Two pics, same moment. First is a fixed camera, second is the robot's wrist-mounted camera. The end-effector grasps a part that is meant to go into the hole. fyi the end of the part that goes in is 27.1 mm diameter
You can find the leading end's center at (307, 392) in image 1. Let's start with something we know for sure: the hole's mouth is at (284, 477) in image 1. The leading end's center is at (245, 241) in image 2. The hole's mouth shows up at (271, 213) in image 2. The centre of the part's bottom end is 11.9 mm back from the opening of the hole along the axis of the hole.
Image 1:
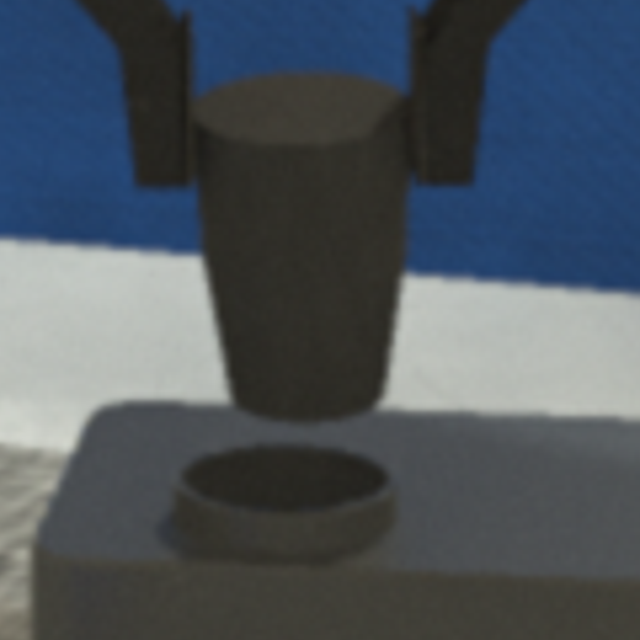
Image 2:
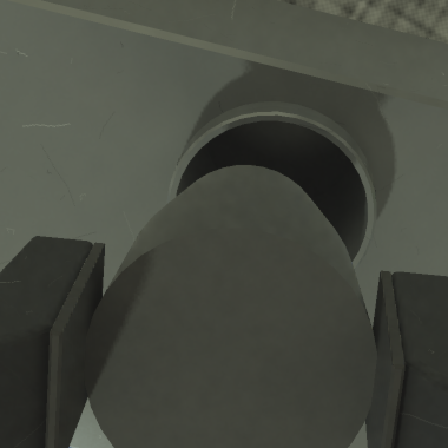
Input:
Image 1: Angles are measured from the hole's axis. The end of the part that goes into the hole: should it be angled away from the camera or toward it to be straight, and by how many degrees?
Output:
Toward the camera, 5°

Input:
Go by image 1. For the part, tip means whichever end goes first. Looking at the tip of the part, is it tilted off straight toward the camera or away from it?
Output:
Away

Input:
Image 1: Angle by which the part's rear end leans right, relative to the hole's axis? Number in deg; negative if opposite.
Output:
-1
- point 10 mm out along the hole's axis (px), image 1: (285, 405)
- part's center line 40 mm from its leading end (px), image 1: (301, 107)
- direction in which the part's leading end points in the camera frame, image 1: [0.03, 0.94, 0.35]
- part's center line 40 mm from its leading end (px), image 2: (231, 368)
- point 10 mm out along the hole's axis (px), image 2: (267, 240)
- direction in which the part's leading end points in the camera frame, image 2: [-0.02, -0.22, 0.98]
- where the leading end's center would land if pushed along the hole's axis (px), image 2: (251, 208)
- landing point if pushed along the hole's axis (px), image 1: (307, 478)
